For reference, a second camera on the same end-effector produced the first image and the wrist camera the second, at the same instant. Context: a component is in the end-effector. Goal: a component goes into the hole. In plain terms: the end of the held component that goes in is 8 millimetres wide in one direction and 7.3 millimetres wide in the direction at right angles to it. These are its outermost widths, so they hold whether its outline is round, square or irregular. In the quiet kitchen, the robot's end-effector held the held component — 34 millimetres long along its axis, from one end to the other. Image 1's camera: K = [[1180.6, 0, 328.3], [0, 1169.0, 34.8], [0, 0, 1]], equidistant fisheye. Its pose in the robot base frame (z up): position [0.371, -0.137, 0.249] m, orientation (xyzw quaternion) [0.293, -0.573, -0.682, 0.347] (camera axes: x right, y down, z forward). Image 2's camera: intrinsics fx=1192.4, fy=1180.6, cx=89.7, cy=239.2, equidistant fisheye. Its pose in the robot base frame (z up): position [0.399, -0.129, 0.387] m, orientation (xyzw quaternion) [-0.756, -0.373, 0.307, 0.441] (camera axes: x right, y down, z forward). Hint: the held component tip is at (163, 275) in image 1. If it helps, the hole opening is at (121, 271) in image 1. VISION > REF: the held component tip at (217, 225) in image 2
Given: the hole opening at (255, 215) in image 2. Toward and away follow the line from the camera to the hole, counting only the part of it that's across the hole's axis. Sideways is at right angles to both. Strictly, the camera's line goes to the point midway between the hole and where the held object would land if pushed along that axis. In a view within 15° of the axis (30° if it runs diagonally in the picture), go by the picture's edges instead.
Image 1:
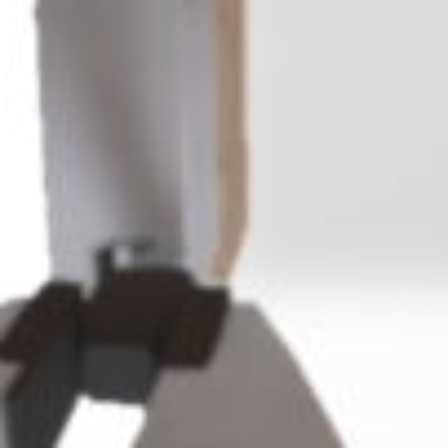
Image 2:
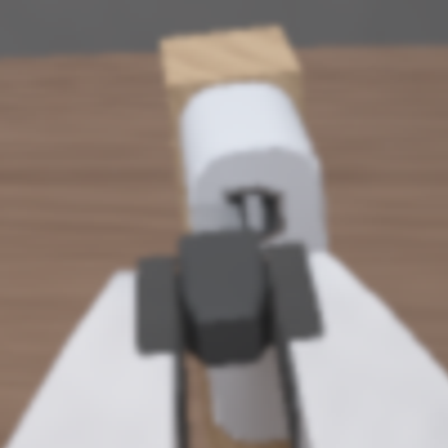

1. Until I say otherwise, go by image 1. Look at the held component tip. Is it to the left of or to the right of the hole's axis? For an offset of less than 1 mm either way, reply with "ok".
Right
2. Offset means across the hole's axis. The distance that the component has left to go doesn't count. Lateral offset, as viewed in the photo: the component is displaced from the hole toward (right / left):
Right
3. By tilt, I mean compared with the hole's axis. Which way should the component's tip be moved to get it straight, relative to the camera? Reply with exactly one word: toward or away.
toward
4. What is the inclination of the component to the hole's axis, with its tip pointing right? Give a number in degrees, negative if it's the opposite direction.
-1
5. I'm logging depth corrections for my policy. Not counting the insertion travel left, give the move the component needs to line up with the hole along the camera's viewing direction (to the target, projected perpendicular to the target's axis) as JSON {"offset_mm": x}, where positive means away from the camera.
{"offset_mm": 3.1}
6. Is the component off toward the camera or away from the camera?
toward the camera
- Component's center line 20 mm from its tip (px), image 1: (139, 329)
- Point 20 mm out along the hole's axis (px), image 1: (88, 329)
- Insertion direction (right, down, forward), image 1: [0.04, -0.17, 0.98]
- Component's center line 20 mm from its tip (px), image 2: (224, 289)
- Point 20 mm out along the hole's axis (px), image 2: (269, 273)
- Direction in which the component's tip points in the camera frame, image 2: [0.04, -0.46, 0.89]
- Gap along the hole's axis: 1.5 mm
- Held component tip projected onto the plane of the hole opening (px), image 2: (216, 221)
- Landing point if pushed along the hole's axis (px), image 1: (165, 271)
